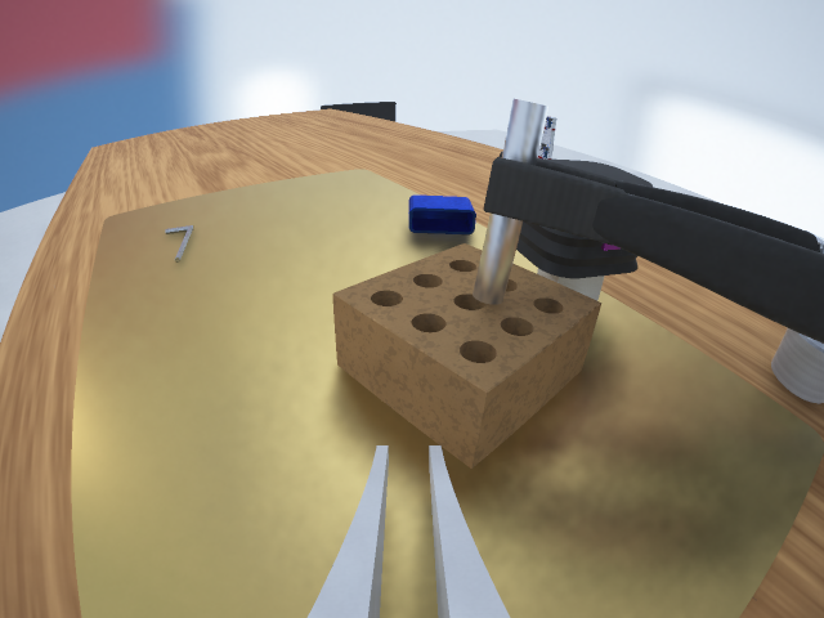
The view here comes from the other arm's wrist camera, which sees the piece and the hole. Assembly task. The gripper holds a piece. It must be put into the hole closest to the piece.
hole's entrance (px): (469, 301)
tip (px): (487, 296)
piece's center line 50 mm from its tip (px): (522, 144)
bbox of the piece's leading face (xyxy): [472, 289, 503, 304]
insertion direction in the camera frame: [-0.03, 0.85, 0.53]
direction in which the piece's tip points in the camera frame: [-0.14, 0.87, 0.48]
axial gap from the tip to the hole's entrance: 2.9 mm
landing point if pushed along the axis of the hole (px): (486, 304)
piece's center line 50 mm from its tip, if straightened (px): (506, 143)
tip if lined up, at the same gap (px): (470, 294)
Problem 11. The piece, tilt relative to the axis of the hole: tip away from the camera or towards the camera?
towards
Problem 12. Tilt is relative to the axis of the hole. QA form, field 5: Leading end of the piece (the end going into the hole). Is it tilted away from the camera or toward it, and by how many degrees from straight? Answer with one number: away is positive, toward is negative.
-4°
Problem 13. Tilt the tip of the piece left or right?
Right
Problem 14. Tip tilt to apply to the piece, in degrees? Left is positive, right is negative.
-5°
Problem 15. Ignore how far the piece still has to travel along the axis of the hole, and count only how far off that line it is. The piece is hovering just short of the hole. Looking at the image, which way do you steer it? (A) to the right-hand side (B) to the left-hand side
B
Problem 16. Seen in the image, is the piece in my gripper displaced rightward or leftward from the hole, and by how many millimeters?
Rightward, 5.8 mm
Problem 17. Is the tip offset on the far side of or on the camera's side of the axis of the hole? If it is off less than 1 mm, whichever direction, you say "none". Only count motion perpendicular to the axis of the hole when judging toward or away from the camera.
none
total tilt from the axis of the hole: 7 degrees
